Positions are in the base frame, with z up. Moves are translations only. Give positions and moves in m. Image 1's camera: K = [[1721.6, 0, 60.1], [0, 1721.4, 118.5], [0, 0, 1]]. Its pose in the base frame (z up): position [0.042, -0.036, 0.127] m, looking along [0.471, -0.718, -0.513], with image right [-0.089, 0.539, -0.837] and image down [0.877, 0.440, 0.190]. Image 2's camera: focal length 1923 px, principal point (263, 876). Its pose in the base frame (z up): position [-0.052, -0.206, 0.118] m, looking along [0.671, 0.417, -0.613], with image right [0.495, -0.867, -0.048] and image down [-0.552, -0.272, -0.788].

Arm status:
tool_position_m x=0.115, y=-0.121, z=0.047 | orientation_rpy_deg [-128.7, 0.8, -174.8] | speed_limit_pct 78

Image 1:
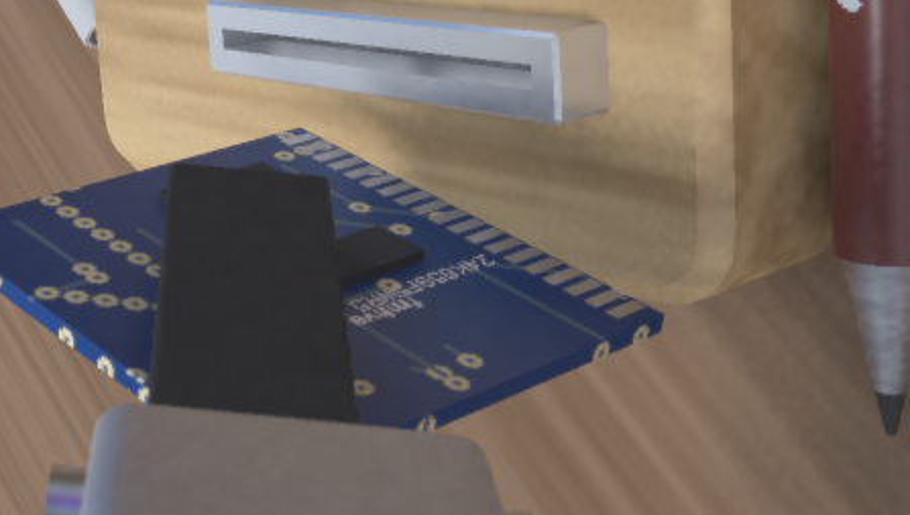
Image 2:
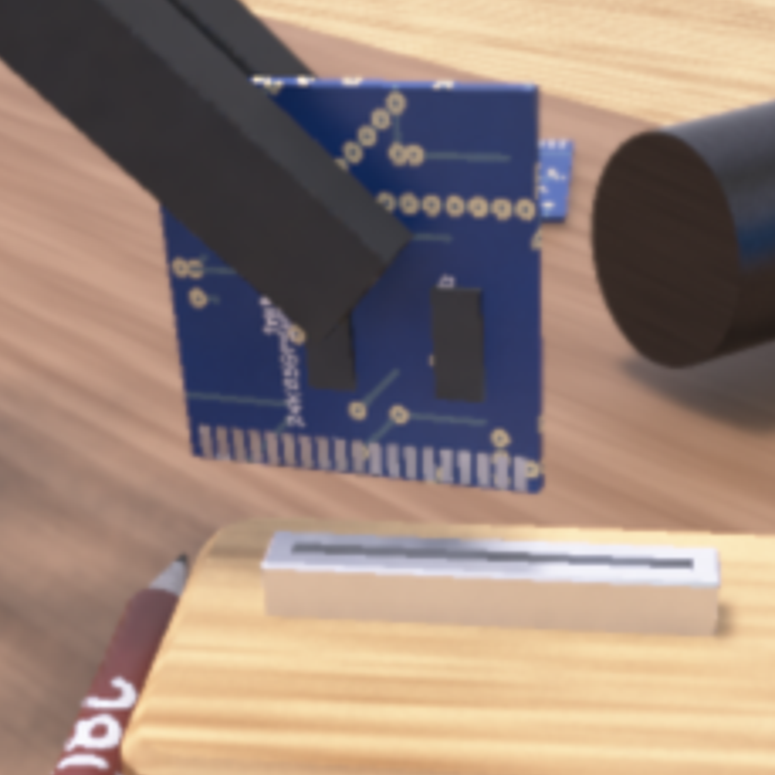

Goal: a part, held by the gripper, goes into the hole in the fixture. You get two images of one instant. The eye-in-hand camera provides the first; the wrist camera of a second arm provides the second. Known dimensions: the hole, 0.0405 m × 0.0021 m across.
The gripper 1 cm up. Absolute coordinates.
x=0.115, y=-0.121, z=0.057
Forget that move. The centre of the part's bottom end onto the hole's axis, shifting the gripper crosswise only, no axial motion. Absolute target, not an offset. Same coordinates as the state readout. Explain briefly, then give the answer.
Now at x=0.115, y=-0.121, z=0.047
Move by x=-0.007, y=-0.018, z=0.000
x: 0.115 - 0.007 = 0.108
y: -0.121 - 0.018 = -0.139
z: 0.047 + 0.000 = 0.047
So: x=0.108, y=-0.139, z=0.047
